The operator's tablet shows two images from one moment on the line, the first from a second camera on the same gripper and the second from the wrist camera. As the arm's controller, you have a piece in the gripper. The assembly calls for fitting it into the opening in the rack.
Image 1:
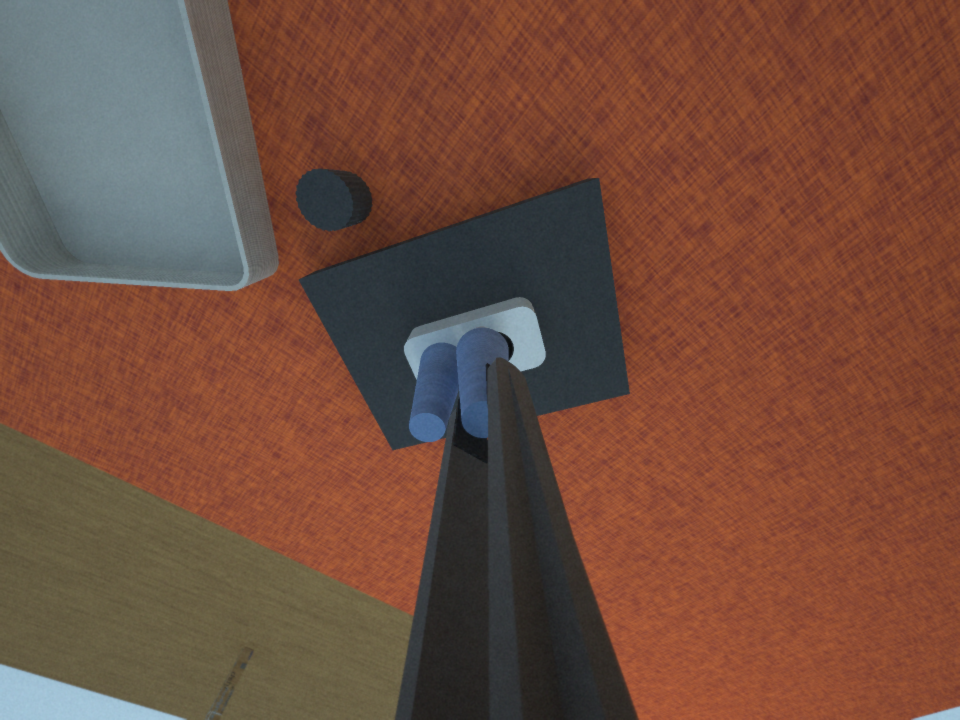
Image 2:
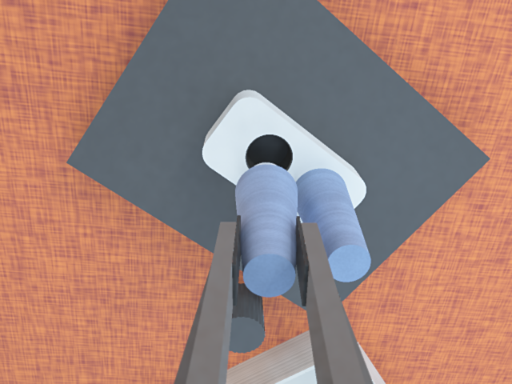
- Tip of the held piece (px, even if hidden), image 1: (482, 341)
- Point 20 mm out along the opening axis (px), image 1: (495, 367)
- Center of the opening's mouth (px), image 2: (269, 157)

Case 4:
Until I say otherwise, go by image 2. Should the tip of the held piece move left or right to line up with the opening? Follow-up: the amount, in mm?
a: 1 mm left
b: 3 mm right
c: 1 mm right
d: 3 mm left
b

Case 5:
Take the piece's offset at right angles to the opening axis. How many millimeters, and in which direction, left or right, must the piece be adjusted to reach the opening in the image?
3 mm, right
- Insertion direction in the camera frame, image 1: [0.02, -0.45, 0.89]
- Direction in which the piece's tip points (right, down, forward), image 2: [0.00, -0.42, 0.91]

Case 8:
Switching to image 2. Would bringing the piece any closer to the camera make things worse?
No

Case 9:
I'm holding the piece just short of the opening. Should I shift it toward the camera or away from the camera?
I should shift it toward the camera.
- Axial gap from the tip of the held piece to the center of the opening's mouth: 4 mm
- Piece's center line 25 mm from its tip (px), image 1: (482, 362)
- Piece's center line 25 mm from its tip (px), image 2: (266, 205)
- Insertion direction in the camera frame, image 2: [-0.05, -0.42, 0.91]
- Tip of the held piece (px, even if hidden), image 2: (265, 180)
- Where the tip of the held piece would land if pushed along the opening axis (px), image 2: (265, 176)
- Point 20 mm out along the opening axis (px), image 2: (272, 174)
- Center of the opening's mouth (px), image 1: (494, 349)
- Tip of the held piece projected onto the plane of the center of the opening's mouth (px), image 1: (482, 338)
